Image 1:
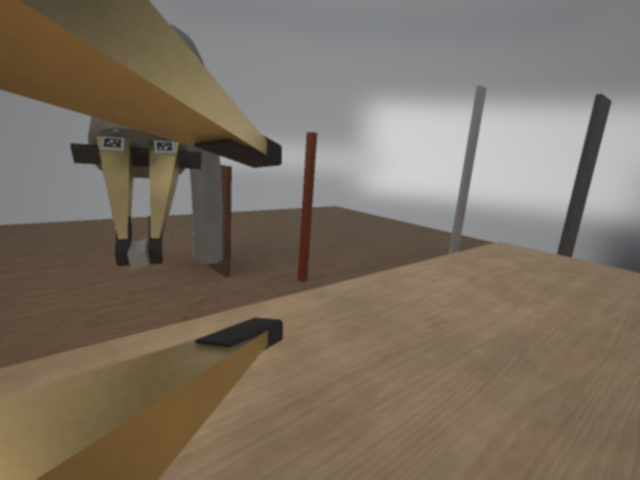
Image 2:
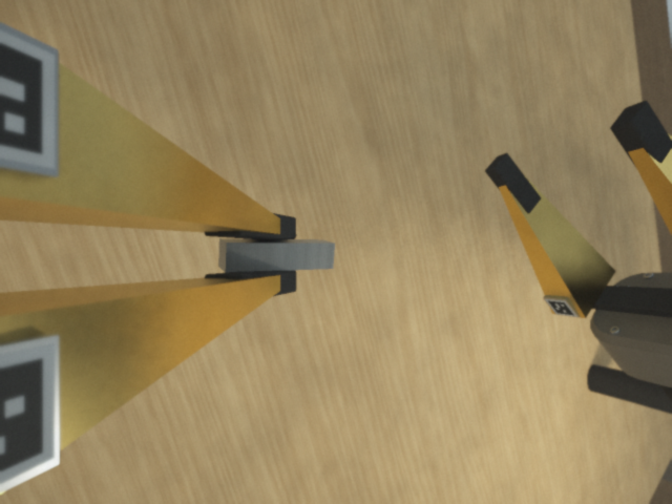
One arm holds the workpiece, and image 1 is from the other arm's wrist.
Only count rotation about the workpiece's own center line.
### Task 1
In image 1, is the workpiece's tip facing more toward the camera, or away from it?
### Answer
toward

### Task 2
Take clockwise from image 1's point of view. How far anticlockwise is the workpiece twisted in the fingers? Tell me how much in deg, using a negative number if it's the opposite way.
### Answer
10
